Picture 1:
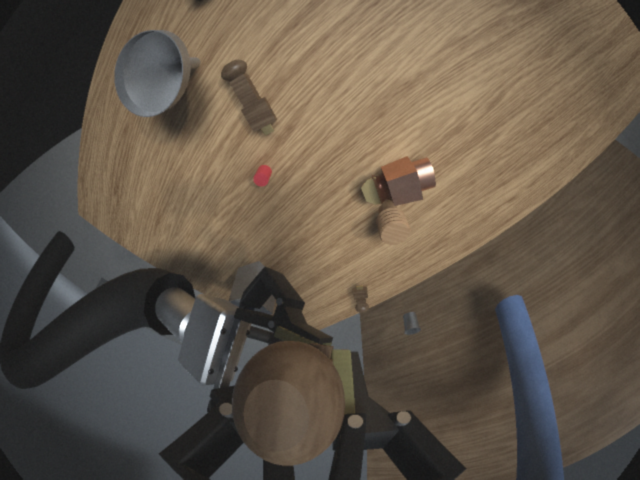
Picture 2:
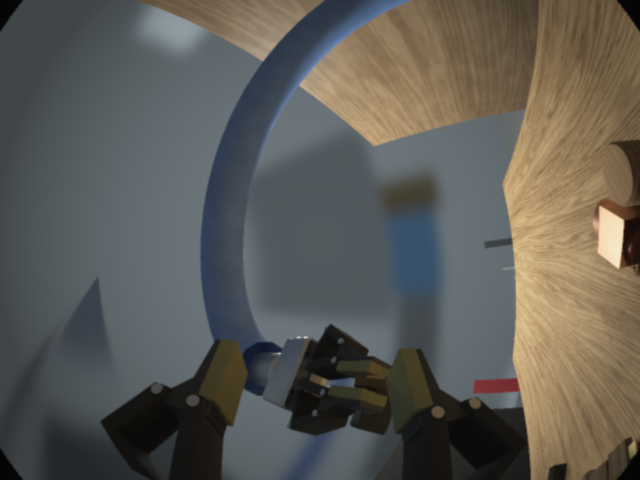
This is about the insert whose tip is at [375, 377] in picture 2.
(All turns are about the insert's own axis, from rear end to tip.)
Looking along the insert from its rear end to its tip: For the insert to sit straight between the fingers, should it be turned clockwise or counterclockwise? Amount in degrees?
7 deg counterclockwise
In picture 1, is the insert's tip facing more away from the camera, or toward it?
away
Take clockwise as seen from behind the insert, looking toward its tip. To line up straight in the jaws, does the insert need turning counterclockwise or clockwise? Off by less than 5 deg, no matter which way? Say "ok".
counterclockwise
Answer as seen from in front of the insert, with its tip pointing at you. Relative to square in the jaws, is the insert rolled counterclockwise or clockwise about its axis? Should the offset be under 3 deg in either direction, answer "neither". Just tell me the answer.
counterclockwise
